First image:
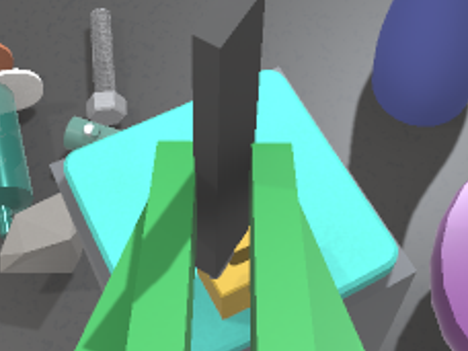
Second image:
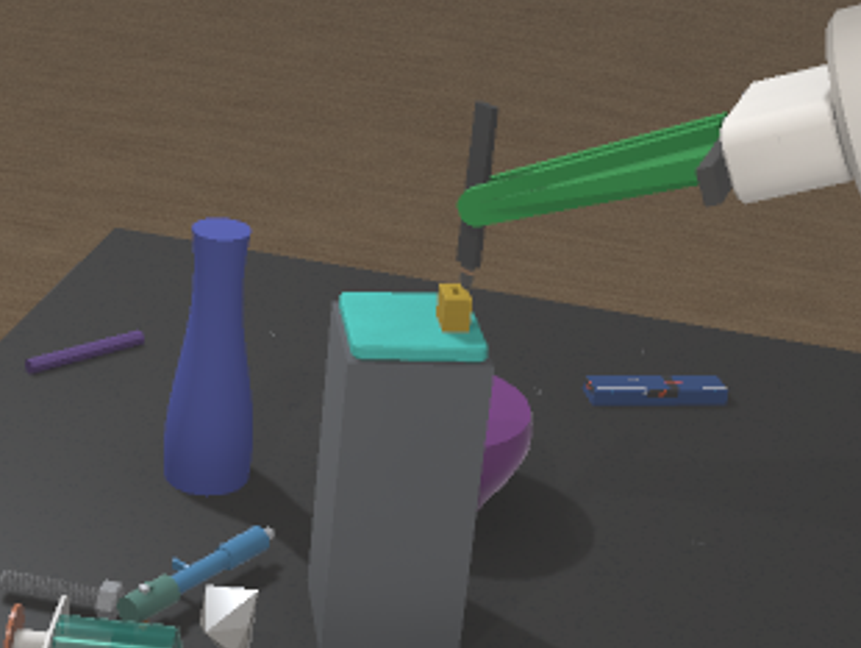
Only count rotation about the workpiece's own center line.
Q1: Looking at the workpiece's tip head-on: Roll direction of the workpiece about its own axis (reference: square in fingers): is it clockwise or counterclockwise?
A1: counterclockwise

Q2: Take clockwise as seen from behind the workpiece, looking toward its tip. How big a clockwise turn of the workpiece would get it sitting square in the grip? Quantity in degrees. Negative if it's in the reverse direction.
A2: -30

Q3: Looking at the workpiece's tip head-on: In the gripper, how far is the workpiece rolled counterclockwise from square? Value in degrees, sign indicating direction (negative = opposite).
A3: 30

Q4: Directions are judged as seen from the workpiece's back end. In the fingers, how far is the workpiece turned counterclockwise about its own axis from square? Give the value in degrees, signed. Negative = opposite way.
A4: -30
